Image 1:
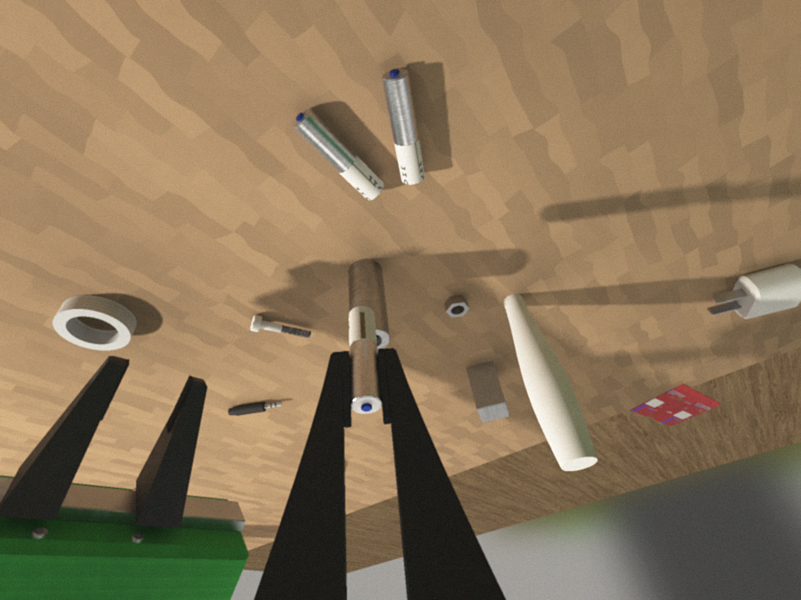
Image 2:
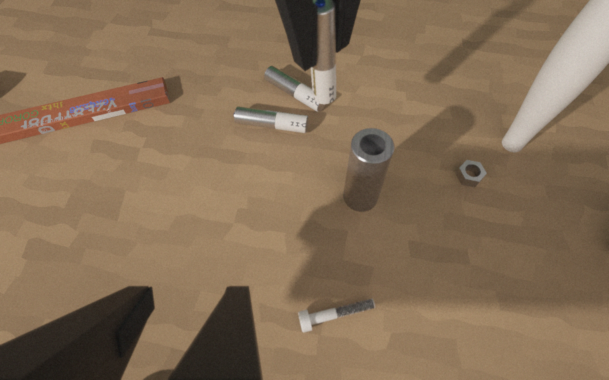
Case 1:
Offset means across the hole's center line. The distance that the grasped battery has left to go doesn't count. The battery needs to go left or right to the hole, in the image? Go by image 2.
Right

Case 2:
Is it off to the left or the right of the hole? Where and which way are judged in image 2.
left

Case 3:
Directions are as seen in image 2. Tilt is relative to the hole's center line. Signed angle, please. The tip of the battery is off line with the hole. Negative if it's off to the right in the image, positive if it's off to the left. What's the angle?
-4°

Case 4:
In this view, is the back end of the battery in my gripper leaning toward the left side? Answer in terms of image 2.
Yes

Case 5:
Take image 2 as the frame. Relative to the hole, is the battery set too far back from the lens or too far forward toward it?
Too far back from the lens, 17.4 mm.

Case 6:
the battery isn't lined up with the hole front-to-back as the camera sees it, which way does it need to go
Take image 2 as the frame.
forward, toward the camera

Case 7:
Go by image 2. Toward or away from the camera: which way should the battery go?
Toward the camera

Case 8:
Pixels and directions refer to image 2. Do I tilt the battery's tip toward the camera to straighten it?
No.
